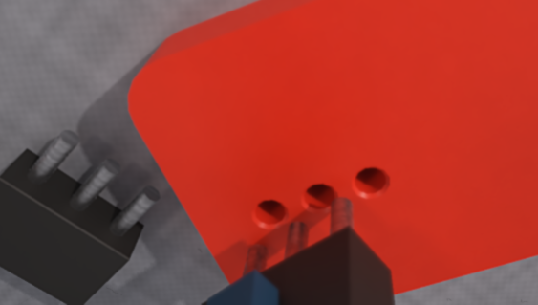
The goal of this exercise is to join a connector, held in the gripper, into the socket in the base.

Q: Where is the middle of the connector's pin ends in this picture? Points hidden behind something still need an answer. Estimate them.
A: [298, 229]
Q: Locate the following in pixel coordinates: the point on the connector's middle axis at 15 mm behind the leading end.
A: [291, 284]
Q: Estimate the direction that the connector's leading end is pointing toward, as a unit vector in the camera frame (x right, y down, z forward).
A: [0.09, -0.42, 0.90]
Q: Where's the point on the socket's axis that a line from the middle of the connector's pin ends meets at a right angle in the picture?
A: [320, 206]
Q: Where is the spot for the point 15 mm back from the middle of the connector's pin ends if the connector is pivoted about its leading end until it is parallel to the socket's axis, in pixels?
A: [299, 283]
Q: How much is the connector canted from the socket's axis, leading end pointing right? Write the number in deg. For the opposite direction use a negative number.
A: 6
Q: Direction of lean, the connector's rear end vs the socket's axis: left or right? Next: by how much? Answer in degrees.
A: left, 6 degrees
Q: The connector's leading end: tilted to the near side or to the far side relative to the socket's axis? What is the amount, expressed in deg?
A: near side, 1 degree
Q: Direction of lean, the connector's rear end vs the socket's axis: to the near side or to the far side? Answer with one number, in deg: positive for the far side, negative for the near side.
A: 1
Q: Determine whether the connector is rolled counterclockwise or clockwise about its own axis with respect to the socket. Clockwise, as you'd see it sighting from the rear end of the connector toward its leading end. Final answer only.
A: counterclockwise
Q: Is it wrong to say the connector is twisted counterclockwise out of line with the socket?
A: No
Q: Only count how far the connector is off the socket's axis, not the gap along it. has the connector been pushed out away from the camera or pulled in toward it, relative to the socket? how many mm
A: pushed out away from the camera, 6.2 mm
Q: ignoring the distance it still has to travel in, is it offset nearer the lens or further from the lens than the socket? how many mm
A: further from the lens, 6.2 mm
